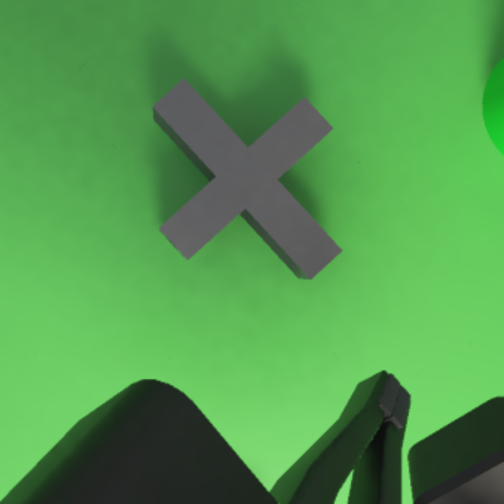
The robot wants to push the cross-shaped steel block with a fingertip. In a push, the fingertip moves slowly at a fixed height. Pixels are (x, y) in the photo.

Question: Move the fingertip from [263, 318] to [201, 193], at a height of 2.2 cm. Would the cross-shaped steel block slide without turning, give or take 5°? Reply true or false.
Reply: false
